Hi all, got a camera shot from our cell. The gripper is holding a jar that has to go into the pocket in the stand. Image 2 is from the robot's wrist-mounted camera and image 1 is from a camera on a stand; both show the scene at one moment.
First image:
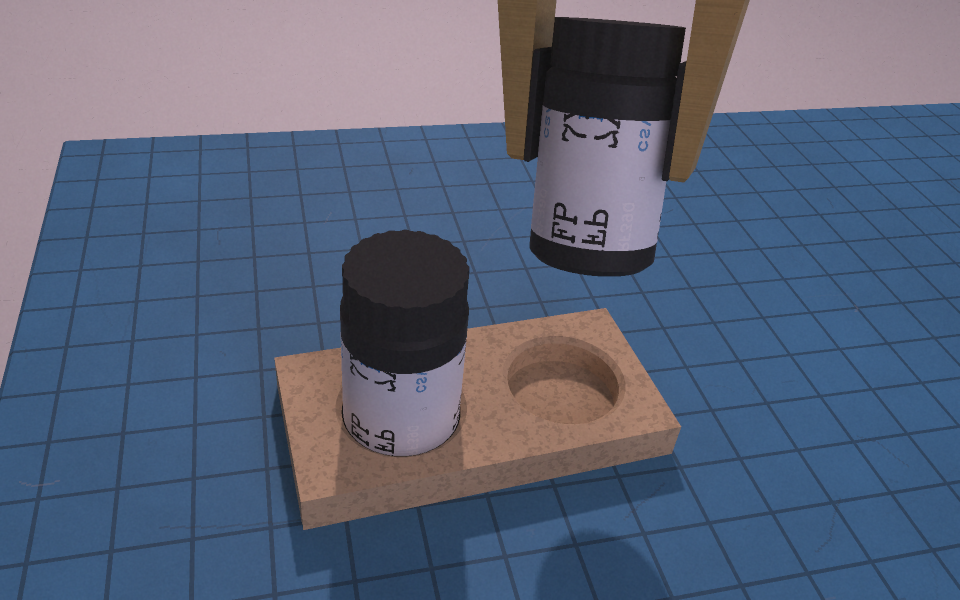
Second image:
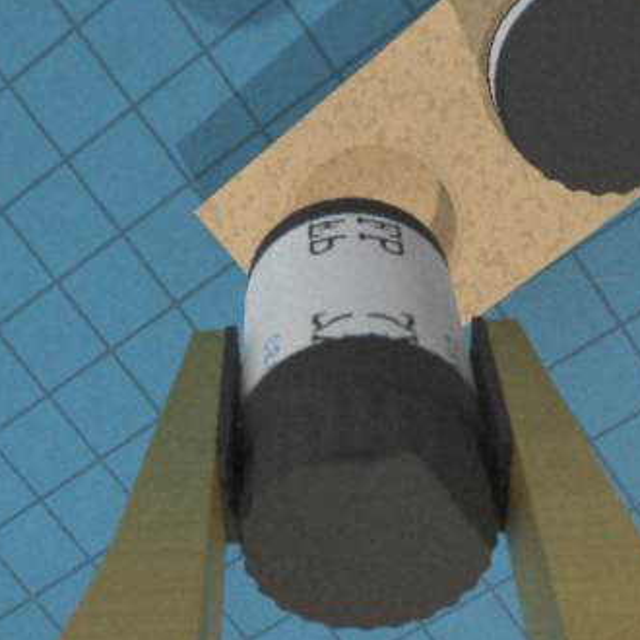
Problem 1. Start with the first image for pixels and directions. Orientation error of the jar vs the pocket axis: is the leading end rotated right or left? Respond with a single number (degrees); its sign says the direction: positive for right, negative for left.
5

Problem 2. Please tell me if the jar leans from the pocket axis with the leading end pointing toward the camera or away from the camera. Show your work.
If it were straight, the jar would be seen about 54° from end-on
It's seen about 73° from end-on
Its back end leans 73 - 54 = 19° away from the camera, so its leading end points toward the camera
Answer: Toward
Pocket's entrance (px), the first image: (564, 377)
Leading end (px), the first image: (590, 258)
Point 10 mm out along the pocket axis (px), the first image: (568, 355)
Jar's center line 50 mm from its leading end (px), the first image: (612, 79)
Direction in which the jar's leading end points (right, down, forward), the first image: [-0.07, 0.93, 0.35]
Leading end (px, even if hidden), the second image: (348, 281)
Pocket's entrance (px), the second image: (372, 231)
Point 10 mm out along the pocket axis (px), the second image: (368, 240)
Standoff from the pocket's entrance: 50.0 mm
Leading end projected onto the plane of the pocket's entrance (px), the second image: (369, 225)
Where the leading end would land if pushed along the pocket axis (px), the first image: (564, 380)

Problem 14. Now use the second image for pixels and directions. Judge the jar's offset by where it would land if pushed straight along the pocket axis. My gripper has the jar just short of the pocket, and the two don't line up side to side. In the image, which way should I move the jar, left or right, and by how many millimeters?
Right, 0.7 mm

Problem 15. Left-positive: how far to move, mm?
-0.7 mm
